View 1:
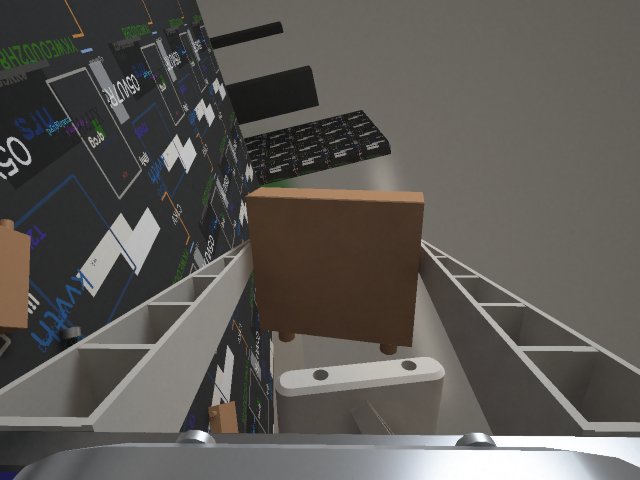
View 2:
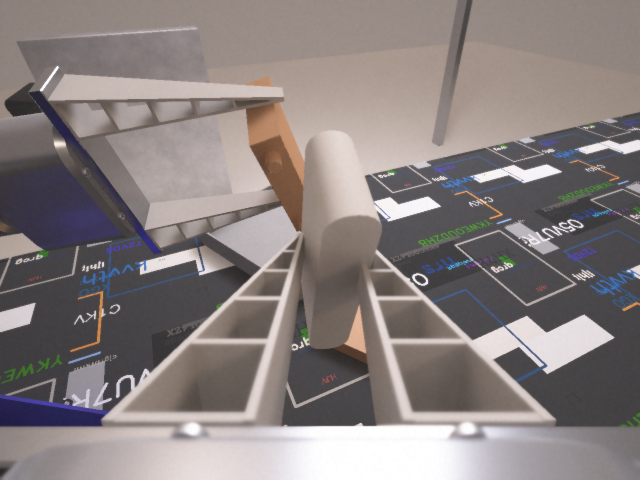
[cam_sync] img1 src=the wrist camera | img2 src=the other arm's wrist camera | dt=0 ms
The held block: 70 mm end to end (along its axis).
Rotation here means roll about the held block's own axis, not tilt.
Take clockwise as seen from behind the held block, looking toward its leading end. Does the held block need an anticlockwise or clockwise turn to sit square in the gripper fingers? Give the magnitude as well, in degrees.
anticlockwise, 11°
